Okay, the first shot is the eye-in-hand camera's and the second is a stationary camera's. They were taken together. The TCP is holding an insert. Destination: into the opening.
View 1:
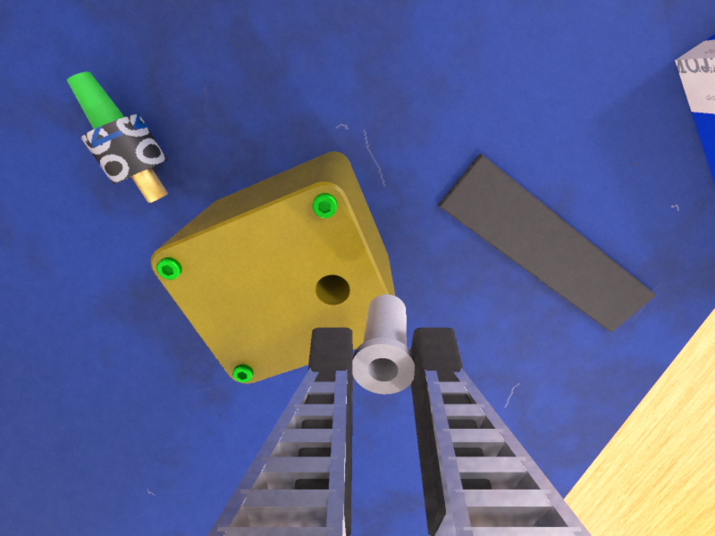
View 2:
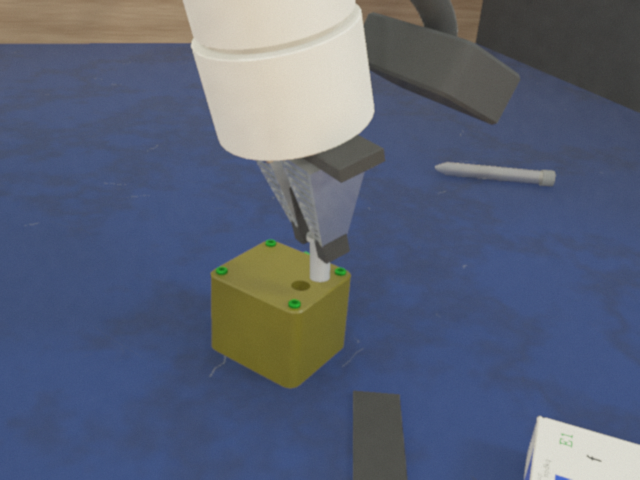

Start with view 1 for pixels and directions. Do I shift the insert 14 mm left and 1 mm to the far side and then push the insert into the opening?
Not yet. Swing the insert's back end 6° right, pivoting on its leading end. Then make that move, and push it straight in.
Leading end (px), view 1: (386, 310)
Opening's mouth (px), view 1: (332, 290)
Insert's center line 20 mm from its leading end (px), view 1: (383, 366)
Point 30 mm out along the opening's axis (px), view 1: (323, 365)
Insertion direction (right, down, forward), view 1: [0.00, -0.44, 0.90]
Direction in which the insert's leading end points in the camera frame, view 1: [0.10, -0.44, 0.89]
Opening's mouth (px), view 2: (300, 285)
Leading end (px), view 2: (319, 277)
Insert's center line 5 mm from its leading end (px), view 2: (319, 267)
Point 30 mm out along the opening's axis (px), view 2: (304, 229)
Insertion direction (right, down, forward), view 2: [-0.07, 0.88, 0.47]
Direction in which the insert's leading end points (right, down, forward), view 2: [-0.01, 0.92, 0.39]
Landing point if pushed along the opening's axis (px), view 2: (318, 299)
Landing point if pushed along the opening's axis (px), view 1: (383, 286)

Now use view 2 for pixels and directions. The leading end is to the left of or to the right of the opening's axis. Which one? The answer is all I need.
Right

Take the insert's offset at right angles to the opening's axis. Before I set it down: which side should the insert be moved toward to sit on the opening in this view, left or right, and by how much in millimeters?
Left, 9 millimeters
